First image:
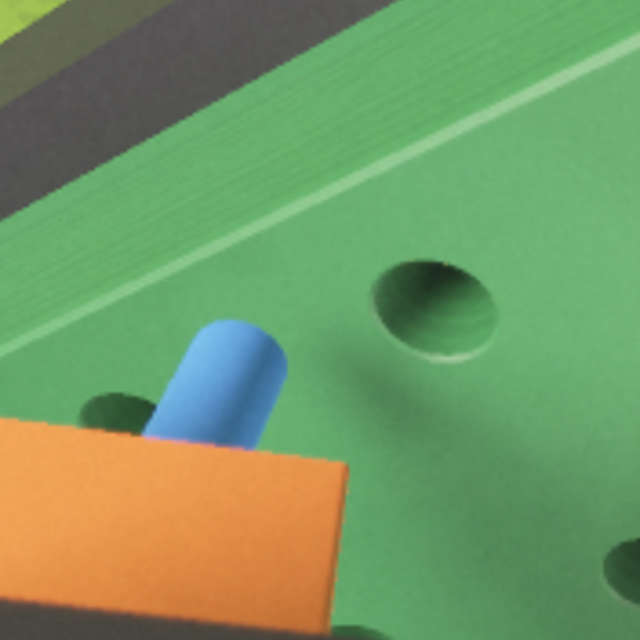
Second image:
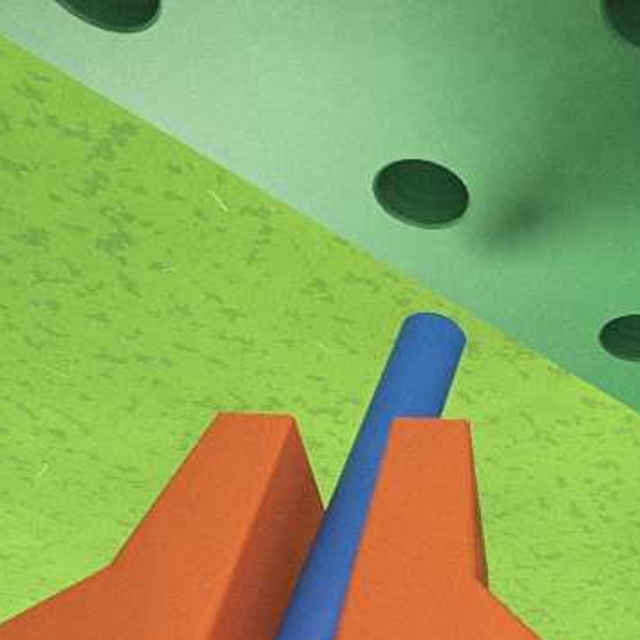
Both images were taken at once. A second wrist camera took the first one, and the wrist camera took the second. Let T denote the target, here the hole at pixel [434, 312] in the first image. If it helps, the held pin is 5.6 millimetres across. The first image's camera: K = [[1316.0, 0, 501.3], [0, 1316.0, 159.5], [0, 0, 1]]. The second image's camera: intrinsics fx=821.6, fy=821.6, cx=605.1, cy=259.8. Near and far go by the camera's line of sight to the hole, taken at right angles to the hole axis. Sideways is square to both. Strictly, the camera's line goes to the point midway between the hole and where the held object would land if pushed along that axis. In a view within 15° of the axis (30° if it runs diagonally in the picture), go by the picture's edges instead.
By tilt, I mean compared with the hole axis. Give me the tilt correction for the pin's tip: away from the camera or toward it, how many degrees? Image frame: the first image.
Toward the camera, 6°

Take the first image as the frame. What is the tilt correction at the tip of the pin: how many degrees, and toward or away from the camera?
6° toward the camera

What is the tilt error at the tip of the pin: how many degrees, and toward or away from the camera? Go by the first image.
6° away from the camera

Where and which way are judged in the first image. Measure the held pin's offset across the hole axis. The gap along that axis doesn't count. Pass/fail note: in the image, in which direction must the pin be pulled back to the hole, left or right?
Right

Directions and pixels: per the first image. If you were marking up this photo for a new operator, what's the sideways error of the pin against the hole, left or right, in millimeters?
Left, 9.3 mm
